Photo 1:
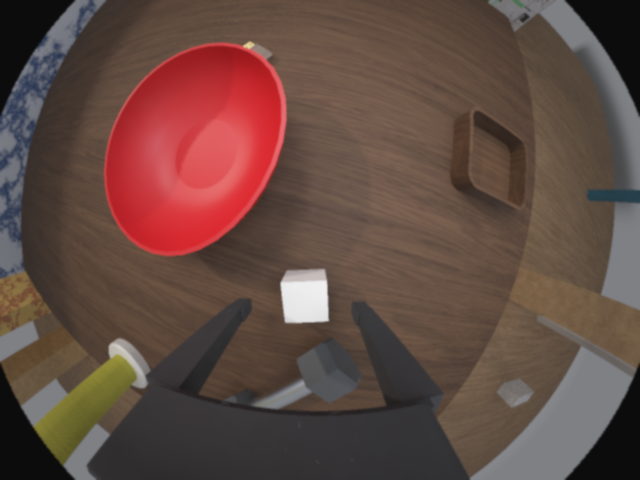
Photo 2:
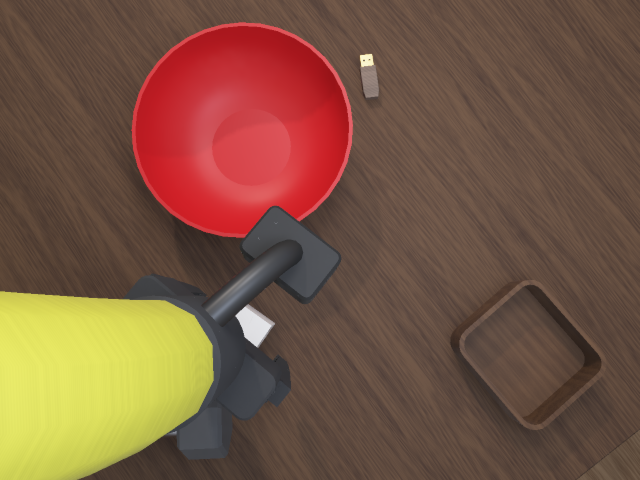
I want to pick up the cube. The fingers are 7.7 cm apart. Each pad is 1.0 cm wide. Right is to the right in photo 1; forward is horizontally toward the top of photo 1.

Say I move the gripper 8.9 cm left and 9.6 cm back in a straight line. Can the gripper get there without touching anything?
Yes.
